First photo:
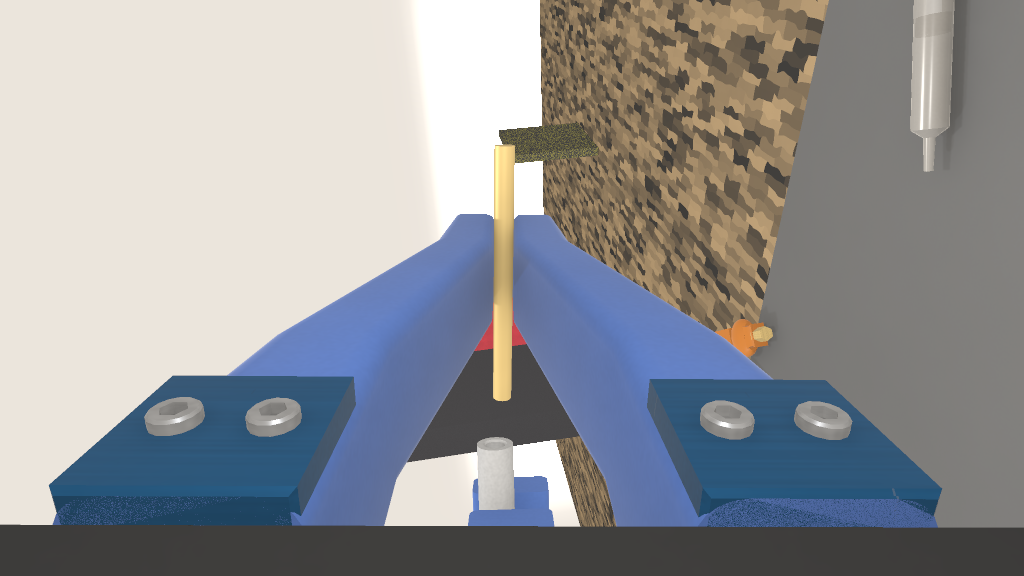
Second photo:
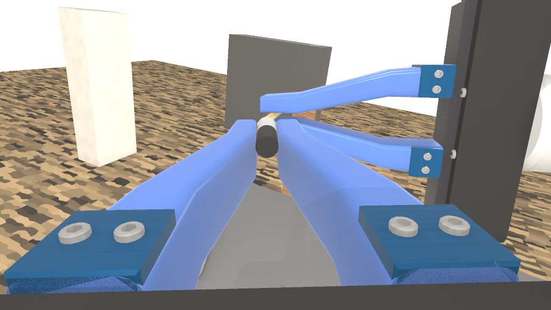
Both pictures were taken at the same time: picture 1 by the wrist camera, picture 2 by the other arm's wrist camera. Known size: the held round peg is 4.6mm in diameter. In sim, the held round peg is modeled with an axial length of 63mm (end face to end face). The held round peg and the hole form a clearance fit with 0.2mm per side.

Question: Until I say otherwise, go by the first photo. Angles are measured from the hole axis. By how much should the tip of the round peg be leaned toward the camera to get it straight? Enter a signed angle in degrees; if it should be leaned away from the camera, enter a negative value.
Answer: 13°
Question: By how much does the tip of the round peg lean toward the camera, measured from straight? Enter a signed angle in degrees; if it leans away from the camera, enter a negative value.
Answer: -13°
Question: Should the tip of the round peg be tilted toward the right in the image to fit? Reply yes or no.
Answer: yes
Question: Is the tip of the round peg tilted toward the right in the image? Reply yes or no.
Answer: no
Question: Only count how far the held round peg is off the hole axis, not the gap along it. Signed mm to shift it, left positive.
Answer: 2.2 mm
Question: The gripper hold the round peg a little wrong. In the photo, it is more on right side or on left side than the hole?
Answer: Right side
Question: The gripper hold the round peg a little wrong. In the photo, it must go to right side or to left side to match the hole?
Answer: Left side
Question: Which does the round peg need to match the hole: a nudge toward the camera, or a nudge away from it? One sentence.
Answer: It needs a nudge toward the camera.
